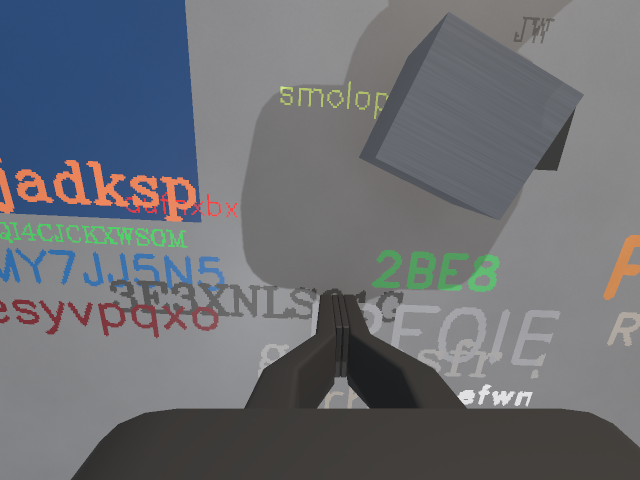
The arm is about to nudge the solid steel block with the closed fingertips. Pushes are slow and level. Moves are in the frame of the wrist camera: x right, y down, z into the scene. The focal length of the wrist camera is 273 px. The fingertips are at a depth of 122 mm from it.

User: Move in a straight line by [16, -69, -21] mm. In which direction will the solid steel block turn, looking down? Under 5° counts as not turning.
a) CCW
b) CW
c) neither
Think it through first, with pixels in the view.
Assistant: The push goes from [336, 317] to [382, 148].
In the view, it goes mostly up.
The center of mass is at [450, 131]. Projected to the push's height, it's at [437, 134].
The push's line passes left of the center of mass.
Pushing up, left of the center of mass, turns it clockwise.
Answer: b
